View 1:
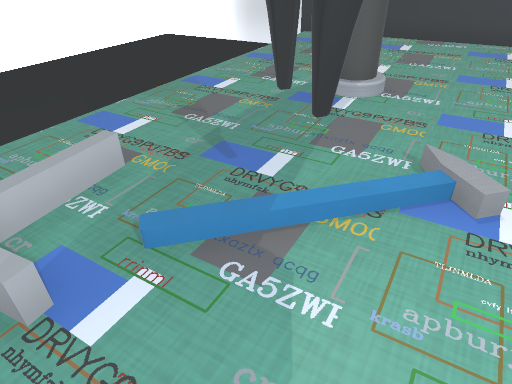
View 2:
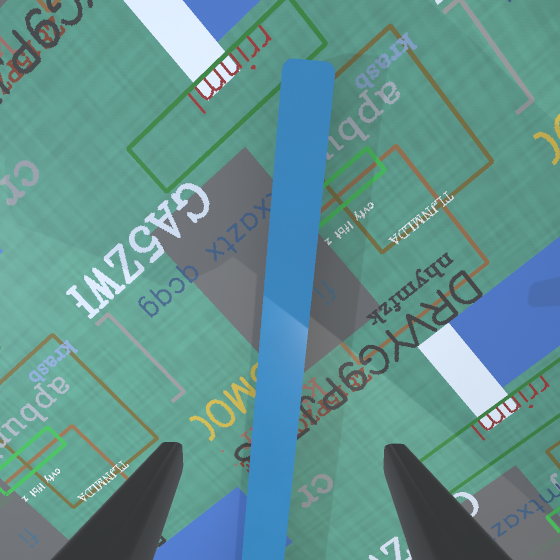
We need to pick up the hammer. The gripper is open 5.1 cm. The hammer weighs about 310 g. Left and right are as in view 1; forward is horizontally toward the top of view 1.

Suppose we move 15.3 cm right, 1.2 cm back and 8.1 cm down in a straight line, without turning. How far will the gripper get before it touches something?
About 15.4 cm
